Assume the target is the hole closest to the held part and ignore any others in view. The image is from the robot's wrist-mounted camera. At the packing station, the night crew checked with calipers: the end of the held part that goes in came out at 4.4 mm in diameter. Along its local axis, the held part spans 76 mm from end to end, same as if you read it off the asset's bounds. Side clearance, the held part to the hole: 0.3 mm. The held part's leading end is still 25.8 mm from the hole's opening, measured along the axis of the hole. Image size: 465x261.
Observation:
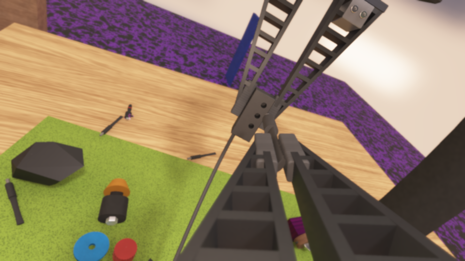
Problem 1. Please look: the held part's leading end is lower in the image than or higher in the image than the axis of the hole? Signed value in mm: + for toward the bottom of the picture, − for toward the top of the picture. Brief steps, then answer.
Tip at (267, 116), hole at (263, 105)
Gap along the axis ≈ 25.8 mm
Pushed straight in, it lands at (265, 107)
Its miss has a component of 2.2 px toward the bottom of the picture
Scale that way ≈ 1.16 px/mm
Offset = 2.2 / 1.16 = 1.9 mm
Answer: 1.9
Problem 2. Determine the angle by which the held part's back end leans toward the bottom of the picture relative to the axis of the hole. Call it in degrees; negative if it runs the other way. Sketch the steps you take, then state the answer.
Tip at (267, 116)
50 mm back along its center line: (274, 142)
If it were straight, that would be at (274, 142)
The difference has a component of 0.0 px toward the bottom of the picture
At about 1.71 px/mm, that's 0.0 / 1.71 = 0.0 mm
Its back end leans asin(0.0 / 50) = 0° that way
Answer: 0
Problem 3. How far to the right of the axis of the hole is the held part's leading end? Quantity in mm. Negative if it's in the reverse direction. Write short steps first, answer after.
Tip at (267, 116), hole at (263, 105)
Gap along the axis ≈ 25.8 mm
Pushed straight in, it lands at (265, 107)
Its miss has a component of 1.3 px right
Scale that way ≈ 1.19 px/mm
Offset = 1.3 / 1.19 = 1.1 mm
Answer: 1.1
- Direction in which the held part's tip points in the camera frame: [0.06, -0.35, 0.94]
